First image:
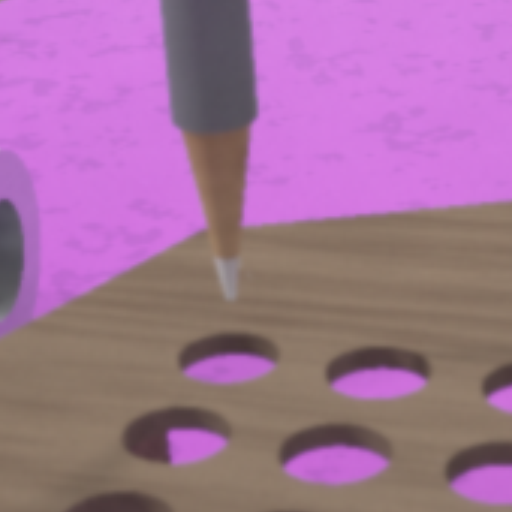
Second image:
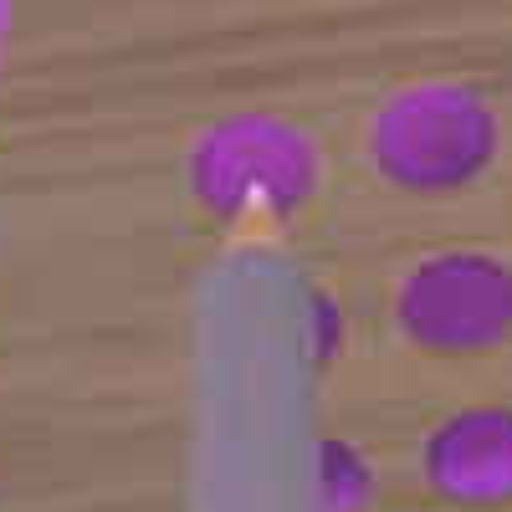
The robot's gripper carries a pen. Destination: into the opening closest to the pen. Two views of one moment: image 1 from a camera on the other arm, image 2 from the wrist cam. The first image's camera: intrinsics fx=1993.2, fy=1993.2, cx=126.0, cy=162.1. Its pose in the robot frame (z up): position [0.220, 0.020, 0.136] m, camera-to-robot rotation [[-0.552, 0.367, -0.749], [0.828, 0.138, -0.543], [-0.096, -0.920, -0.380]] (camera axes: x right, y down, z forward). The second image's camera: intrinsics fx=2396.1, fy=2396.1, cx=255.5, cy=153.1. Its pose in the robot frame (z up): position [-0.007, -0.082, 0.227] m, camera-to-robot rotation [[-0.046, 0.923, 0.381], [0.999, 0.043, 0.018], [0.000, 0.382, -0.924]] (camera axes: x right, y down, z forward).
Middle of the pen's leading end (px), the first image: [231, 298]
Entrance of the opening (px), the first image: [228, 356]
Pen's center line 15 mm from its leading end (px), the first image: [218, 160]
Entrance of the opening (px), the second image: [253, 172]
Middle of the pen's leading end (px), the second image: [256, 189]
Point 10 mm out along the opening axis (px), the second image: [253, 220]
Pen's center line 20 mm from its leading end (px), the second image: [256, 297]
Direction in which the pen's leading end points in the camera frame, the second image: [0.00, -0.39, 0.92]
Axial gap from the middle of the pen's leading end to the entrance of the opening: 0.006 m
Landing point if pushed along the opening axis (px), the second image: [256, 161]
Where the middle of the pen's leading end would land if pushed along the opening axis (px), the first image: [235, 352]
